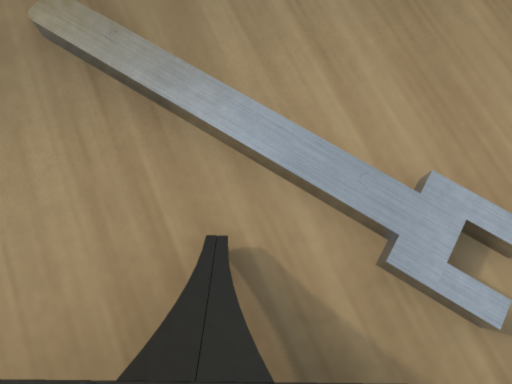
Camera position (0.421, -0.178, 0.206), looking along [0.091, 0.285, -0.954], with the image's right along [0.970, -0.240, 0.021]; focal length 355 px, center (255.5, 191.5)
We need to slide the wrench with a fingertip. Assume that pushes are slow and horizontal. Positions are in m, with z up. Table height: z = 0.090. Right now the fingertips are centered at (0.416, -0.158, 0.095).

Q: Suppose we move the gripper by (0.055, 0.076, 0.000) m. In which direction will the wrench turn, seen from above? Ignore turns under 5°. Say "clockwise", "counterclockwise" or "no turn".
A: clockwise

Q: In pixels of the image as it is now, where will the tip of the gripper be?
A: (314, 18)

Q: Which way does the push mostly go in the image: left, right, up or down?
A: up

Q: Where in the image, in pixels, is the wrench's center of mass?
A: (273, 142)

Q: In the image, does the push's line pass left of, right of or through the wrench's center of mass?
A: Left of it
